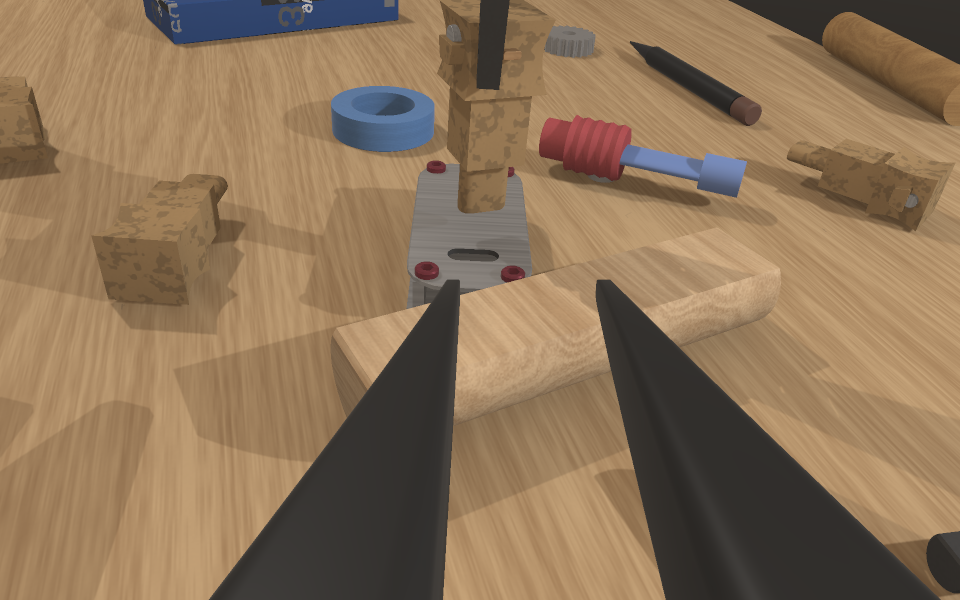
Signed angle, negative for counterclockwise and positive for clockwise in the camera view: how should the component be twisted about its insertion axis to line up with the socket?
21.8°

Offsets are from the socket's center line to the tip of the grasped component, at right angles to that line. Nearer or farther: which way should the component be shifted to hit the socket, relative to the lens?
Nearer

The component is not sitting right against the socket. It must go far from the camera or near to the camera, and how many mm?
Near to the camera, by 11.1 mm.

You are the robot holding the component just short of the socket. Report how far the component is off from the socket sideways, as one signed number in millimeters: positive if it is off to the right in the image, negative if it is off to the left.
+1.3 mm

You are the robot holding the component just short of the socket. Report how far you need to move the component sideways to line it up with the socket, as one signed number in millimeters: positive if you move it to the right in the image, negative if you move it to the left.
-1.3 mm

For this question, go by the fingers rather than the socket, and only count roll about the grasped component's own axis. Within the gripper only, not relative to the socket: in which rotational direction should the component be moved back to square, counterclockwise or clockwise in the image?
Clockwise

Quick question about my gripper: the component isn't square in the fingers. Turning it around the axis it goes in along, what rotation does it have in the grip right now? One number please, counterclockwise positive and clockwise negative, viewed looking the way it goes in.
21.8°

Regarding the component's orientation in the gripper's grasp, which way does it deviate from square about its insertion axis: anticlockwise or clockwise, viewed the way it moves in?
Anticlockwise
